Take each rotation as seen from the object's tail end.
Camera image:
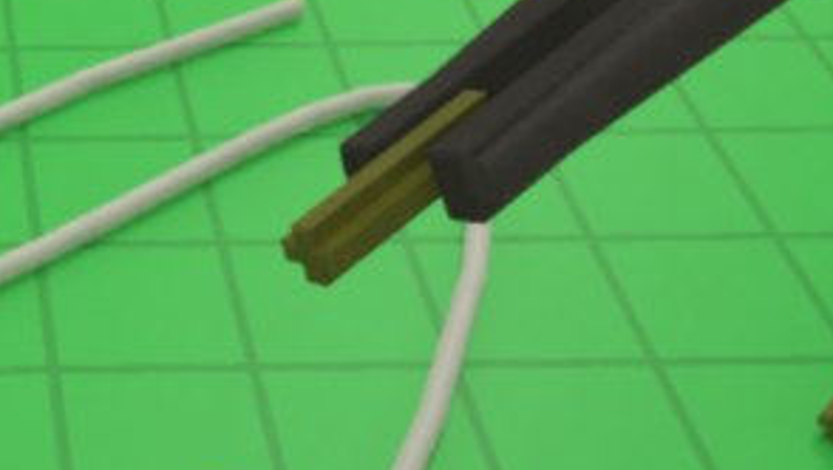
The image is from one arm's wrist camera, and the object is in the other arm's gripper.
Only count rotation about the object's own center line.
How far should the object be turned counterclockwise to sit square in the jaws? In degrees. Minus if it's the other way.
-6
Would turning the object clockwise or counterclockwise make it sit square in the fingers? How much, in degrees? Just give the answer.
6° clockwise
